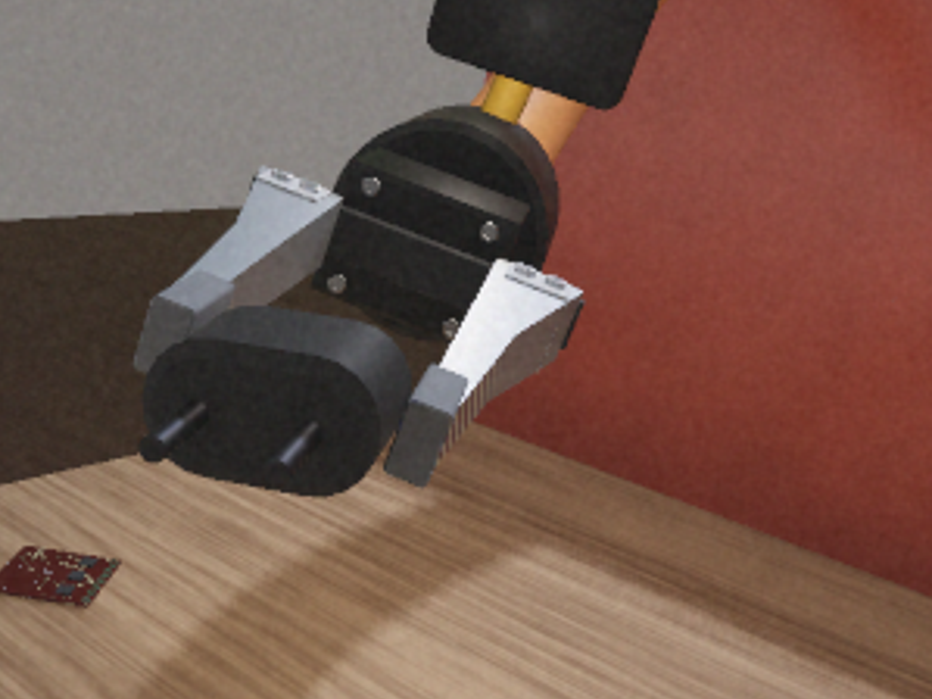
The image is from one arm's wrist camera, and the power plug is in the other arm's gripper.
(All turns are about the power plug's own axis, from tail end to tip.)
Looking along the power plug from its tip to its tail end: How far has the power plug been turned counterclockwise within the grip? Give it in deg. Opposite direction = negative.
14

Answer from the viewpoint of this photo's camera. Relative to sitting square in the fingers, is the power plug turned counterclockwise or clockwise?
counterclockwise

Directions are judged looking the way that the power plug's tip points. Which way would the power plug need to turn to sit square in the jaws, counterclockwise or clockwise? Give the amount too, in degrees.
counterclockwise, 14°

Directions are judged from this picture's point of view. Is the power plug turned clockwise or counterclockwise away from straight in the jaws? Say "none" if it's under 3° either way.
counterclockwise
